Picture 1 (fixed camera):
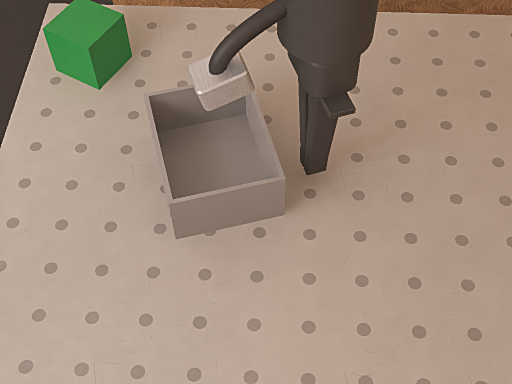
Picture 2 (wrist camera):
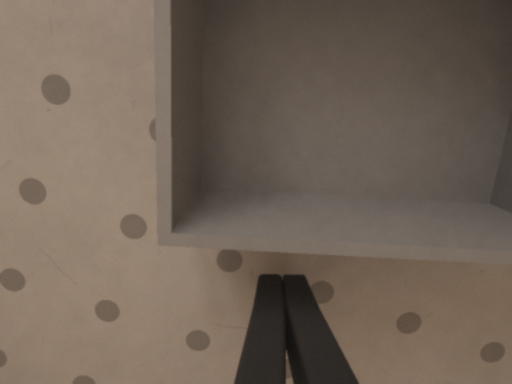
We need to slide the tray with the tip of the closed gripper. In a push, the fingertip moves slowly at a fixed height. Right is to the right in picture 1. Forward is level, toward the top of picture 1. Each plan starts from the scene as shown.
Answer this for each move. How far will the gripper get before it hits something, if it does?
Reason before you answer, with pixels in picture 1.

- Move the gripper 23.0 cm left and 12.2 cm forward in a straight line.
Path of the gripper's tip: [313, 164] to [87, 73]
Height above the table: 1.1 cm to 1.1 cm
After 3.9 cm, a finger hits the tray at [261, 112].
Answer: About 3.9 cm

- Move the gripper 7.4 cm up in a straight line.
Path of the gripper's tip: [313, 164] to [317, 112]
Height above the table: 1.1 cm to 8.5 cm
Nothing is in the way.
Answer: All the way

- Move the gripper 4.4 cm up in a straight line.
Path of the gripper's tip: [313, 164] to [315, 134]
Height above the table: 1.1 cm to 5.5 cm
Nothing is in the way.
Answer: All the way

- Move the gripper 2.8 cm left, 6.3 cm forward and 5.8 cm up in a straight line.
Path of the gripper's tip: [313, 164] to [282, 72]
Height above the table: 1.1 cm to 6.9 cm
Nothing is in the way.
Answer: All the way
